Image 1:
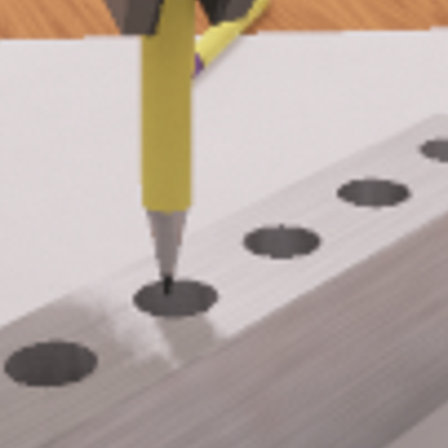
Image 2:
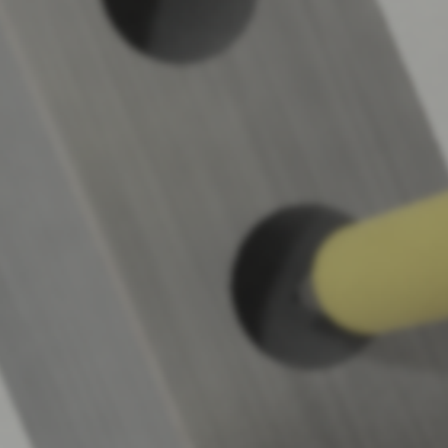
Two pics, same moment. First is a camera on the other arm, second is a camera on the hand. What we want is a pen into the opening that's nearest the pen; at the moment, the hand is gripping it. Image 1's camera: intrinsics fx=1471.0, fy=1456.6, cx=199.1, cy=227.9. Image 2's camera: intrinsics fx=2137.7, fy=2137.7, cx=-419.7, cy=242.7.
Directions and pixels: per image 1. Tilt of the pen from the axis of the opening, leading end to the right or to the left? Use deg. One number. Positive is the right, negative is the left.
-2
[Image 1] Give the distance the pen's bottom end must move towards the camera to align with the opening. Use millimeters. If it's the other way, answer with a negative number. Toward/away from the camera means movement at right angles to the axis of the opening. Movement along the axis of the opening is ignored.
0.6
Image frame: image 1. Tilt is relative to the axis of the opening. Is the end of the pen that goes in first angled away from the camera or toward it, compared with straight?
toward
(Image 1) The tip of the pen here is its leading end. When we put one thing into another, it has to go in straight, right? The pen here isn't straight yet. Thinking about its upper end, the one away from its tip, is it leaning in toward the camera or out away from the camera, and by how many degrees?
Out away from the camera, 7 degrees.
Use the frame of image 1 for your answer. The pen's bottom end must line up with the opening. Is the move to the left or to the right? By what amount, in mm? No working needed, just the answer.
right, 1.2 mm
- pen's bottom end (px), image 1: (167, 294)
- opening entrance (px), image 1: (175, 297)
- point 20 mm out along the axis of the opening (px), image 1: (171, 169)
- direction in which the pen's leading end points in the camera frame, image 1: [-0.01, 0.95, 0.30]
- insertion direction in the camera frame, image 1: [0.02, 0.91, 0.41]
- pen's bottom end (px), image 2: (297, 298)
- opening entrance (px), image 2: (309, 286)
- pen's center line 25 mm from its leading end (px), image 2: (438, 258)
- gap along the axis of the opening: 0.2 mm
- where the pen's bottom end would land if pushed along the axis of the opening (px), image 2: (296, 298)
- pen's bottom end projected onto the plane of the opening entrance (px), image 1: (167, 296)
